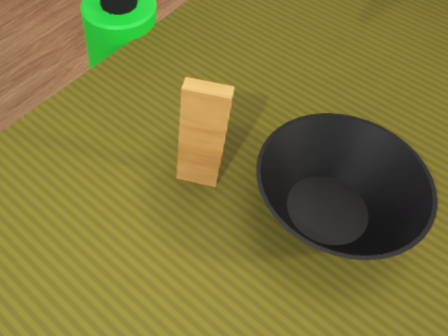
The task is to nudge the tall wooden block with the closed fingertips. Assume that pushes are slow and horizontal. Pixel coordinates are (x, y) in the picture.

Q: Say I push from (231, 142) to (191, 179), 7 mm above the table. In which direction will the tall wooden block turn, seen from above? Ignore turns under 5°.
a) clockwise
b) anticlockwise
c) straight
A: a
